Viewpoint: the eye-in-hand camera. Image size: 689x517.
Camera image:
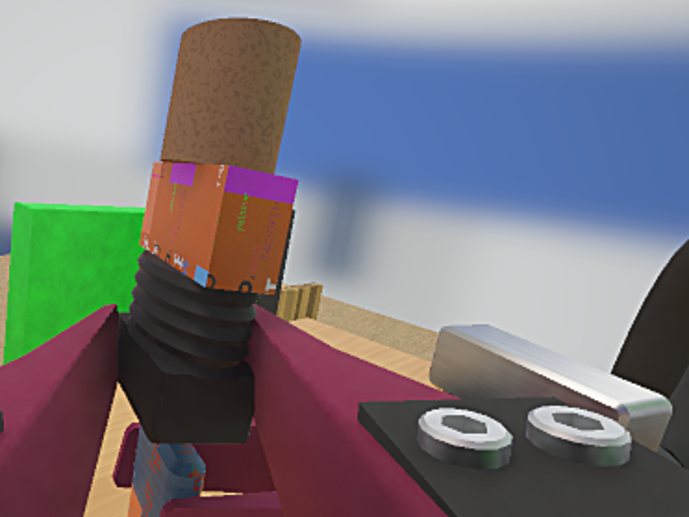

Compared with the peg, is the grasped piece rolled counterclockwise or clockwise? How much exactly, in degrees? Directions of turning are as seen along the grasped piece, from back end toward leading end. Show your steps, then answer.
Across its leading end, its midline runs from (125, 398) to (212, 400)
Matched to the peg, that would run from (126, 399) to (211, 398)
So it's rolled about 3° clockwise
Answer: Clockwise, 3°
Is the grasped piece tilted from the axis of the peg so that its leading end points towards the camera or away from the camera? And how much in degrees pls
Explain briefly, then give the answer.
If it were straight, the grasped piece would be seen about 62° from end-on
It's seen about 67° from end-on
Its back end leans 67 - 62 = 5° away from the camera, so its leading end points towards the camera
Answer: Towards, 5°
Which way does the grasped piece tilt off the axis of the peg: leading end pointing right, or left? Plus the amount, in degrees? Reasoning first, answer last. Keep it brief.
Leading end at (170, 399)
50 mm back along its center line: (214, 164)
If it were straight, that would be at (206, 163)
The difference has a component of 7.9 px right
At about 5.12 px/mm, that's 7.9 / 5.12 = 1.5 mm
Its back end leans asin(1.5 / 50) = 2° that way, so its leading end points left
Answer: Left, 2°
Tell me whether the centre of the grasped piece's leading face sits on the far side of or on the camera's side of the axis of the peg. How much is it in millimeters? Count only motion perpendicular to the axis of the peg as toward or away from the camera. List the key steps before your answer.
Leading end at (170, 399), peg at (172, 433)
Gap along the axis ≈ 9.5 mm
Pushed straight on, it lands at (164, 438)
Its miss has a component of 6.0 px towards the camera
Scale that way ≈ 2.54 px/mm
Offset = 6.0 / 2.54 = 2.4 mm
Answer: Camera's side, 2.4 mm
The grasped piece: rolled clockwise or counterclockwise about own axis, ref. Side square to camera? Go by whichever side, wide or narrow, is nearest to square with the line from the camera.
Counterclockwise
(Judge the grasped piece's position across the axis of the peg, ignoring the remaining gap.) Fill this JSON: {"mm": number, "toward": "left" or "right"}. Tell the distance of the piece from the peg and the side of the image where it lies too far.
{"mm": 1.6, "toward": "left"}
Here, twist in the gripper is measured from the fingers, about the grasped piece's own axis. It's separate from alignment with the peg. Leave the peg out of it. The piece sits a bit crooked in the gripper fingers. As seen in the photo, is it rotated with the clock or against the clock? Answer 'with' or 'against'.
against
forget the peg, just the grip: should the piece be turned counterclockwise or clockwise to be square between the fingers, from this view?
clockwise
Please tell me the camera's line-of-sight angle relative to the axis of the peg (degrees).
58°
